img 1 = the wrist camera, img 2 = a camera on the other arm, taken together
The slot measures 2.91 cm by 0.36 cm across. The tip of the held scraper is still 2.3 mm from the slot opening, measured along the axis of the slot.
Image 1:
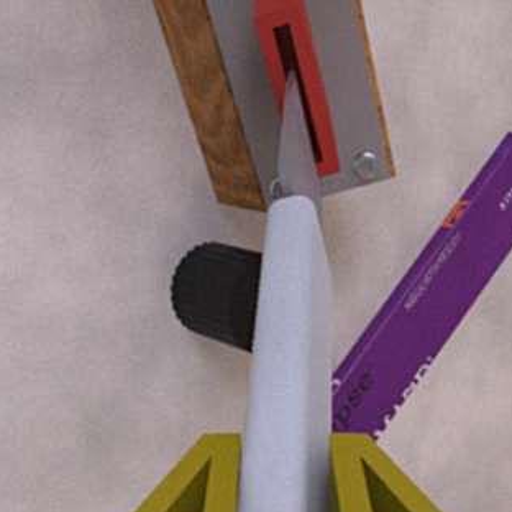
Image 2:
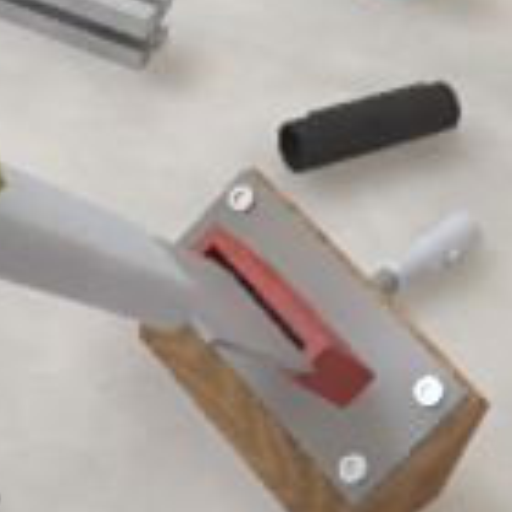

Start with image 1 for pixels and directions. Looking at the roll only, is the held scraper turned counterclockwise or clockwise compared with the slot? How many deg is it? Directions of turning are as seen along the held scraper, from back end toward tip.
clockwise, 2 degrees

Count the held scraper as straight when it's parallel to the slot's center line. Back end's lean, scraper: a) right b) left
b

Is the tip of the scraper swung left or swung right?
It's swung right.

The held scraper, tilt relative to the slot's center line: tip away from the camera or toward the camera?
toward

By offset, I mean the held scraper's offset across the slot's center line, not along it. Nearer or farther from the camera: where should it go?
nearer

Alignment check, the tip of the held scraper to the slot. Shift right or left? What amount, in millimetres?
left, 1 mm

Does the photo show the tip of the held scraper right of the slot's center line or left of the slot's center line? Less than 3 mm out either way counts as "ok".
ok

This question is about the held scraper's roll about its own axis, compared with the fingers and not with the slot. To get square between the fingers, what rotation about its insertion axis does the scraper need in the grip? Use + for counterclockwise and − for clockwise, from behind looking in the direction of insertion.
-14°

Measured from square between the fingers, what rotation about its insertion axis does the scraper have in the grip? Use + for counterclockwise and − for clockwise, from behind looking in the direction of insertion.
14°

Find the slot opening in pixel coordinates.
(298, 97)

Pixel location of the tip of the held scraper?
(305, 132)

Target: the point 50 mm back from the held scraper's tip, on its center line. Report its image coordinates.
(300, 245)

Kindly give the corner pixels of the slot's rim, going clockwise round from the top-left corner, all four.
(272, 28), (289, 22), (323, 162), (307, 166)

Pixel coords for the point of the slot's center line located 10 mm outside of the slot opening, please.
(300, 112)

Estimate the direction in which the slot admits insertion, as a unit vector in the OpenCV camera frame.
[0.00, -0.62, 0.79]

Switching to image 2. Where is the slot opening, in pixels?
(253, 299)

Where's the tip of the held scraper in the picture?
(269, 320)

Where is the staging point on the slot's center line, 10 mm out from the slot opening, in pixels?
(233, 286)

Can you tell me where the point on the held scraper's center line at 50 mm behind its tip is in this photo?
(152, 275)

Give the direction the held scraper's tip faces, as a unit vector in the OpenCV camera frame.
[0.58, 0.14, 0.80]

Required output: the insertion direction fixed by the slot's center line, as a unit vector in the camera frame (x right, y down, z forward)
[0.57, 0.23, 0.79]

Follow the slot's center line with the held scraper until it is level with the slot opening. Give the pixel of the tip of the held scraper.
(273, 323)

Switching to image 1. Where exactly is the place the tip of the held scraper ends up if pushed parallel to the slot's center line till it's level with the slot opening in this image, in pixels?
(305, 129)

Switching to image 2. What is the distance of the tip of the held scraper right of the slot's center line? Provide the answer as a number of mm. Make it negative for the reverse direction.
4

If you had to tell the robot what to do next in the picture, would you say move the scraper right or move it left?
I'd say move it left.
